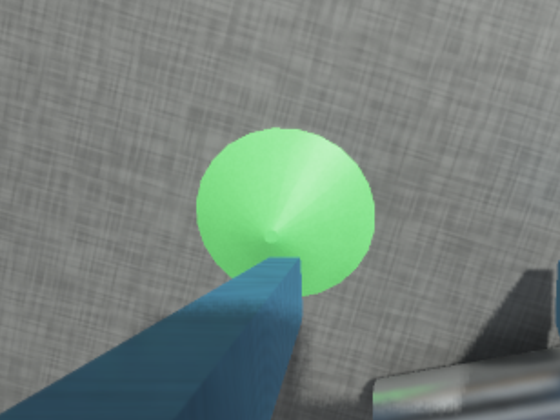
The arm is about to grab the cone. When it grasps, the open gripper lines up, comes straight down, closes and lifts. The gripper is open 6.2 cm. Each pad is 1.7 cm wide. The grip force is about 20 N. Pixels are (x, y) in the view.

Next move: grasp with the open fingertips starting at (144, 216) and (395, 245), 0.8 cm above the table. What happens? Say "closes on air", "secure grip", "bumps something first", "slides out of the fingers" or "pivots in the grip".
slides out of the fingers
